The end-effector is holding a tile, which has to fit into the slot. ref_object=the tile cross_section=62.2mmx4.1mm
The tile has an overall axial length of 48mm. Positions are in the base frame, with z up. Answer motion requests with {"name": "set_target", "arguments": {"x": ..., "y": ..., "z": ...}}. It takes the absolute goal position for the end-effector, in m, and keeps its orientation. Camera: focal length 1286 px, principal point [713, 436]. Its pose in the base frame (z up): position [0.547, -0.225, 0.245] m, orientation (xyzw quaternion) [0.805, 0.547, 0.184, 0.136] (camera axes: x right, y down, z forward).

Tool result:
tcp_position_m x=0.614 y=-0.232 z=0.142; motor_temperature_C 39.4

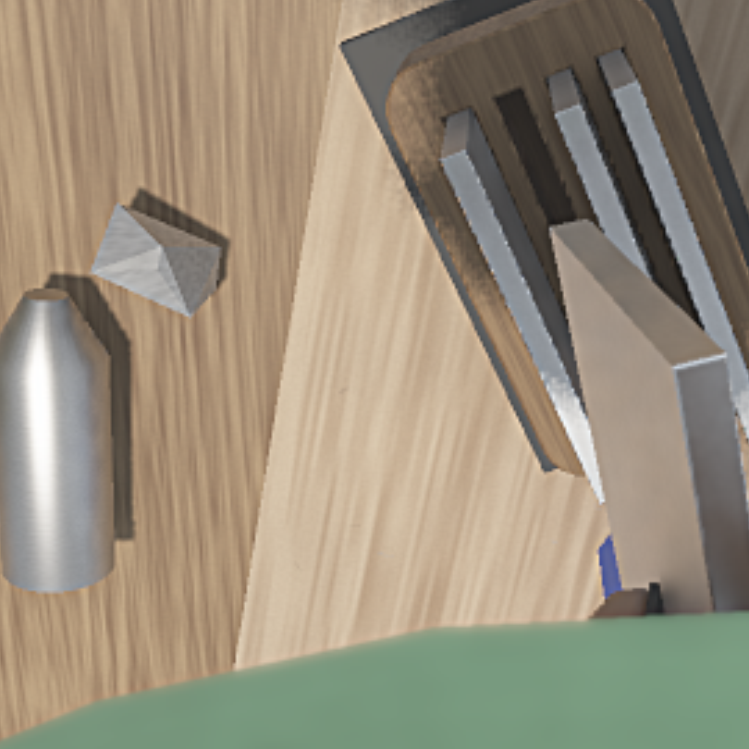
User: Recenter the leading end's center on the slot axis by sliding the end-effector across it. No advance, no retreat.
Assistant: {"name": "set_target", "arguments": {"x": 0.616, "y": -0.232, "z": 0.142}}

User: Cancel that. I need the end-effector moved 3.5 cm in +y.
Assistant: {"name": "set_target", "arguments": {"x": 0.614, "y": -0.197, "z": 0.142}}
